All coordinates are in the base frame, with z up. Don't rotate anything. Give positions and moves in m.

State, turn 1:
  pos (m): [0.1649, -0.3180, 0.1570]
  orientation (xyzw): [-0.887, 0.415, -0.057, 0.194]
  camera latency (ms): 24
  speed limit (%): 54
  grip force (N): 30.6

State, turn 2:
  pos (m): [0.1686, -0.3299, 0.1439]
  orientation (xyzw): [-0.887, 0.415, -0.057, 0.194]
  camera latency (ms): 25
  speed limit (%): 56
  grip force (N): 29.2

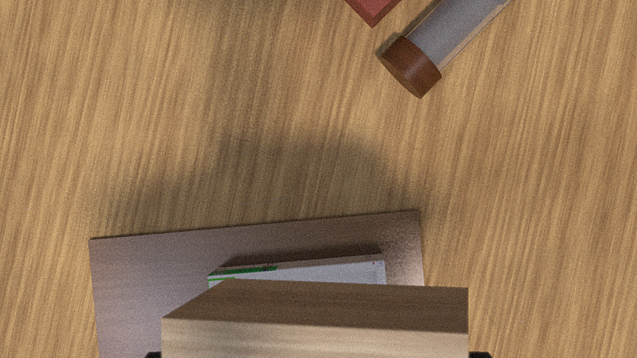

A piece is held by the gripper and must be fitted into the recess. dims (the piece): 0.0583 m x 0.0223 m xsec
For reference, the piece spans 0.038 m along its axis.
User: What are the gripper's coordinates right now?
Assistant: [0.1686, -0.3299, 0.1439]

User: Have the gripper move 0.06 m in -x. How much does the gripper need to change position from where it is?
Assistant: [-0.0600, 0.0000, 0.0000]
